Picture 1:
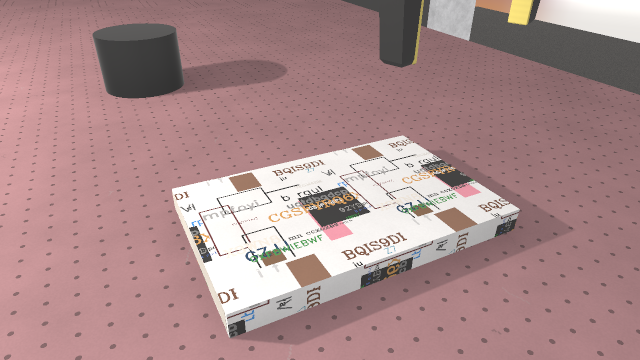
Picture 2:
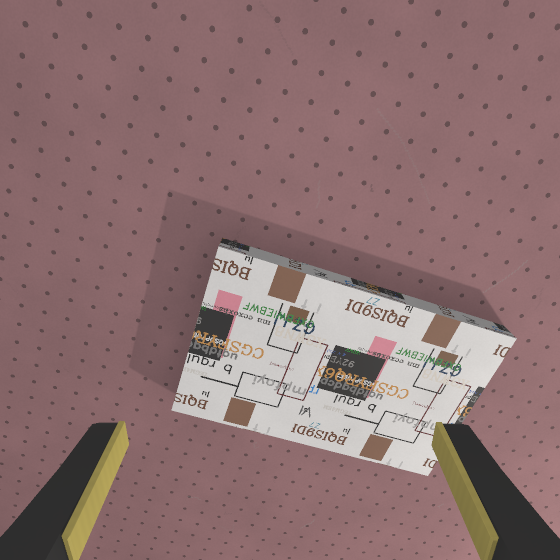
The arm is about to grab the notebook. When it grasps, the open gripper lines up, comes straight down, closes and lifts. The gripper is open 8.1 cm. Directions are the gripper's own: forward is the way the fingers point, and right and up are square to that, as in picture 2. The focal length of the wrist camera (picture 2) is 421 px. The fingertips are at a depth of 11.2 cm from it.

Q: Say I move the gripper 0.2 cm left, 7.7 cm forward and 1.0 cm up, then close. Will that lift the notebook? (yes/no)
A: no
